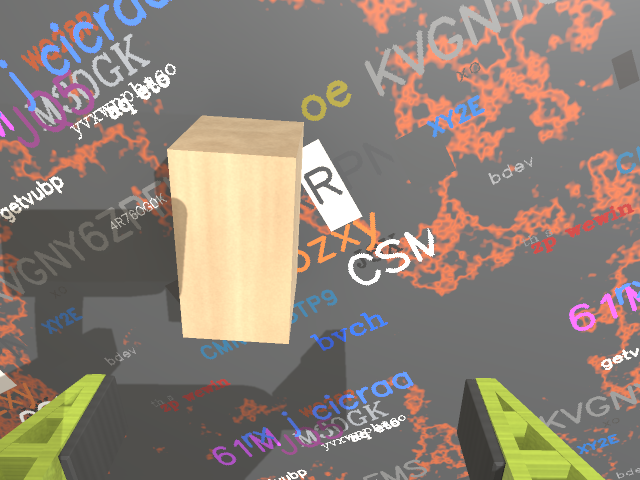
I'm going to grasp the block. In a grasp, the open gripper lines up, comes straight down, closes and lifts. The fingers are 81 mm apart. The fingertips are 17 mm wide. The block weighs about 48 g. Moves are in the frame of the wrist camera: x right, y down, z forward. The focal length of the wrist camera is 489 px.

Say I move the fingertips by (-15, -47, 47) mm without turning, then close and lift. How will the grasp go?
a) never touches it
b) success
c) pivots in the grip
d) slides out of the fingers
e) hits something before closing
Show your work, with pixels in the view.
Open fingertips: (132, 215) and (373, 216)
Their height above the table: 13 mm
Way in: clear.
The fingers overlap it by 26 mm from their tips.
Width at the pads: 34 mm
Once gripped, the pads press on it head-on.
Weight: about 48 g
Center of mass: (244, 227), 2 mm horizontally from the middle of where it's gripped
The pads can hold that.
Answer: b

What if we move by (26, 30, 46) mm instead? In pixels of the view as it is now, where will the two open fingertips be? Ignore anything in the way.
(256, 445) and (500, 449)

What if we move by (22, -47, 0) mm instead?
(211, 209) and (551, 209)
